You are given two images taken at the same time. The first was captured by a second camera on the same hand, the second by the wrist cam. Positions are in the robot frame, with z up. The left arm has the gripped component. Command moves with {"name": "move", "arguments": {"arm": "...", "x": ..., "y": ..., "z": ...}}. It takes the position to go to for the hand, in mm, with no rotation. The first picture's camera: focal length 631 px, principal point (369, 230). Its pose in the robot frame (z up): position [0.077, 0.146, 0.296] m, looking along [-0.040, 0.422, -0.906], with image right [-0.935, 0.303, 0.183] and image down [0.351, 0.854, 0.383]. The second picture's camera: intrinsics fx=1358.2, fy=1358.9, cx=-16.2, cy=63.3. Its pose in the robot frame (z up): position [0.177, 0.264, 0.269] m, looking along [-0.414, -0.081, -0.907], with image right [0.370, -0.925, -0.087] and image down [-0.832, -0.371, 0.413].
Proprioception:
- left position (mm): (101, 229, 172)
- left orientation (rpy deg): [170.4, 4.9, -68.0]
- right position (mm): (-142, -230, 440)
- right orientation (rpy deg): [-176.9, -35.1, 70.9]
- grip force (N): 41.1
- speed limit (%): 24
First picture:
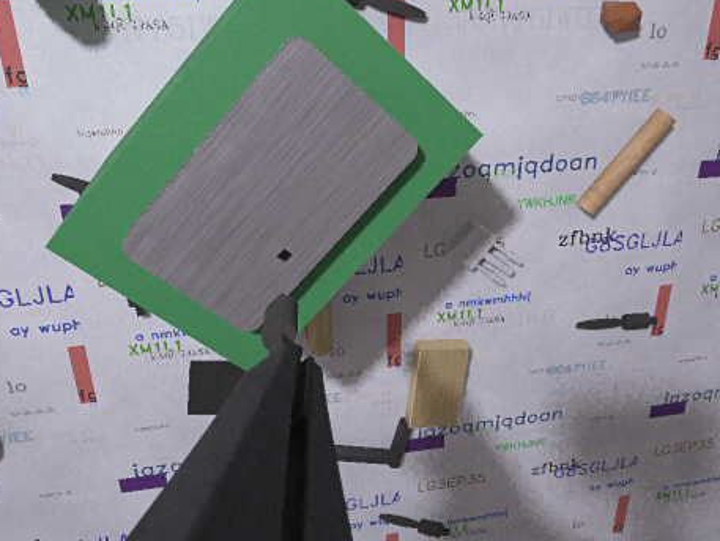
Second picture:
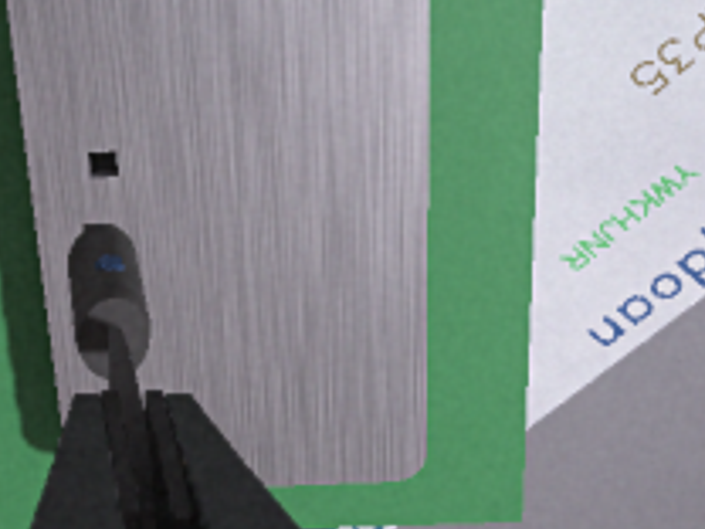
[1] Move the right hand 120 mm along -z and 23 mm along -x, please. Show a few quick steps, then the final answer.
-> Now at (-142, -230, 440)
Move by (-23, 0, -120)
x: -142 - 23 = -165
y: -230 + 0 = -230
z: 440 - 120 = 320
=> {"name": "move", "arguments": {"arm": "right", "x": -165, "y": -230, "z": 320}}
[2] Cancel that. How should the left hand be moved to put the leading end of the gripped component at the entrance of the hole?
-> {"name": "move", "arguments": {"arm": "left", "x": 98, "y": 227, "z": 148}}
